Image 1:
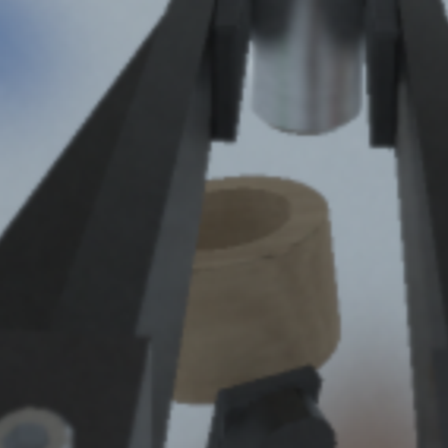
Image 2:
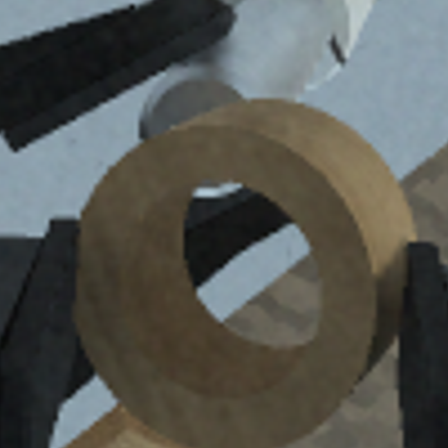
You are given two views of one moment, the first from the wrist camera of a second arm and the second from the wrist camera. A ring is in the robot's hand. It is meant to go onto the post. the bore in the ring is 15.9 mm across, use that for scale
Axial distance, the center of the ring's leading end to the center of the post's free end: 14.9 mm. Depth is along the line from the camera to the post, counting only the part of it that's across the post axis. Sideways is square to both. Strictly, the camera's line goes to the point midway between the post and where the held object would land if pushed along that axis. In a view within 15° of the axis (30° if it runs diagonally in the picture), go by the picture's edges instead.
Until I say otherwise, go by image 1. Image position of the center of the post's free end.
(305, 111)
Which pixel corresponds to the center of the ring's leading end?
(221, 217)
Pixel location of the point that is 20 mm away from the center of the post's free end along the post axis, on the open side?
(301, 291)
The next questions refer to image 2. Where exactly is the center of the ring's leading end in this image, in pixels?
(274, 247)
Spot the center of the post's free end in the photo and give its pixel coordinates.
(202, 133)
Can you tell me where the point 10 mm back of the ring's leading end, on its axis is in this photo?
(232, 278)
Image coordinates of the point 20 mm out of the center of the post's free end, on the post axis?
(159, 189)
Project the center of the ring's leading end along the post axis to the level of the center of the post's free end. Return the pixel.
(295, 199)
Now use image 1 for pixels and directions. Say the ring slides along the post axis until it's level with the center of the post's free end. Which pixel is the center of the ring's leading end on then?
(224, 88)
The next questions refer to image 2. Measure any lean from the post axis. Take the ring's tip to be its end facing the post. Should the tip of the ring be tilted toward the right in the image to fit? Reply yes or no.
no
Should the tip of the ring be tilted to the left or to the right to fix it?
The tip should be tilted to the left.
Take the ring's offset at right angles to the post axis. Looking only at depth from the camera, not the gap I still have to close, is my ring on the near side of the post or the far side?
It's on the far side.
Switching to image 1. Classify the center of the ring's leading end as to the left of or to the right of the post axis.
left
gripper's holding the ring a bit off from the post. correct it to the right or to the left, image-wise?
to the right
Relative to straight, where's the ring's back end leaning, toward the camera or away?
It's leaning toward the camera.
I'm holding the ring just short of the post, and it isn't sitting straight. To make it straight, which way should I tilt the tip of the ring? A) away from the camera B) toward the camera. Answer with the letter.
B
